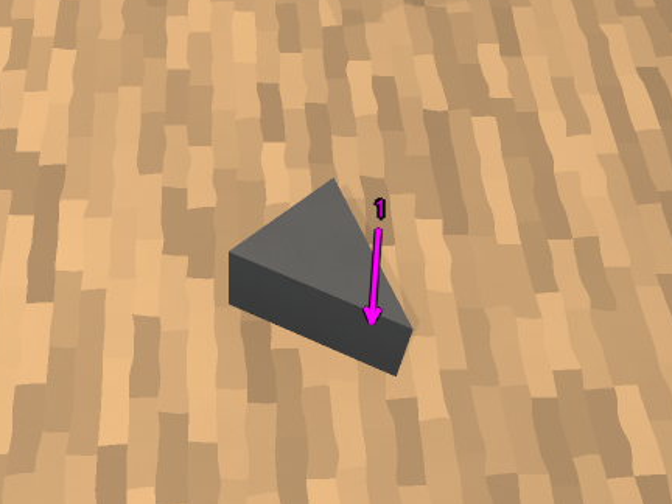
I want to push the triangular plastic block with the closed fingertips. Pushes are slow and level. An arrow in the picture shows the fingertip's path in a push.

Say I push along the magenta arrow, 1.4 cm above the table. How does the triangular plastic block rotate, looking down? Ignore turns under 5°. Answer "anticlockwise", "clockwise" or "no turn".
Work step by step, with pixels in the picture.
The push goes from (378, 230) to (371, 321).
In the picture, it goes mostly down.
The center of mass is at (319, 277).
The push's line passes right of the center of mass.
Pushing down, right of the center of mass, turns it clockwise.
Answer: clockwise
